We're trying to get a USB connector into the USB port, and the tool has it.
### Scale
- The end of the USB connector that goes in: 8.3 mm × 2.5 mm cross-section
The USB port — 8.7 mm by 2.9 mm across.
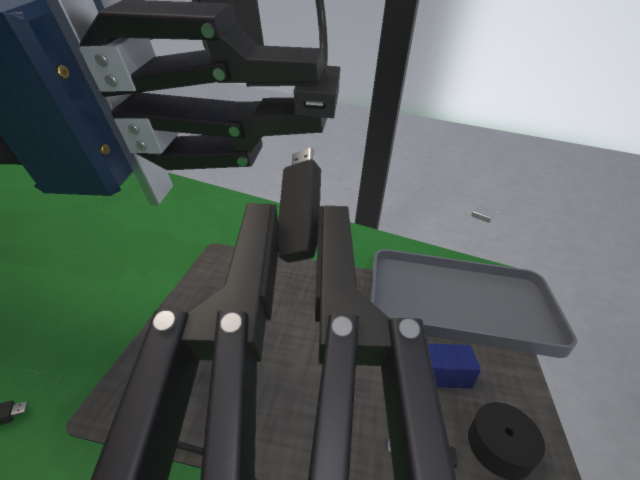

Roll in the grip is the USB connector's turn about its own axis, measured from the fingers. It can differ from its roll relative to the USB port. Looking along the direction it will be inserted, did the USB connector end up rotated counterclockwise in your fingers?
Yes
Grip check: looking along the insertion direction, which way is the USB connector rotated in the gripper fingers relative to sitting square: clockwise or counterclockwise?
Counterclockwise
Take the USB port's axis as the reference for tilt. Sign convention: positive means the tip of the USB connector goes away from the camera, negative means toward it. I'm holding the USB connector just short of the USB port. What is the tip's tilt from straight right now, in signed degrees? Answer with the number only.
-15
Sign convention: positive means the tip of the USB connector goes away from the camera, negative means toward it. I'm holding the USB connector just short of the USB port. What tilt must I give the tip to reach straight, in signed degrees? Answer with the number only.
15
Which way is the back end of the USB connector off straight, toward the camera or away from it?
Away from the camera, by 15°.
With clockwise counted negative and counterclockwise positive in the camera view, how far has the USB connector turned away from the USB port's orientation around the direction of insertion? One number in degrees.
+28°
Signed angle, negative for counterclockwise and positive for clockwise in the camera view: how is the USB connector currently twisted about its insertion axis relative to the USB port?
-28°
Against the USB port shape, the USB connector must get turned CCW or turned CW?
CW
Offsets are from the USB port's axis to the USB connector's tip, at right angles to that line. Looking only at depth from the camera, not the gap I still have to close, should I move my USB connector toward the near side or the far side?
Toward the near side.
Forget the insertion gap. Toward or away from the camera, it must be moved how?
Toward the camera
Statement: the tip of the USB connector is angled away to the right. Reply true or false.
false
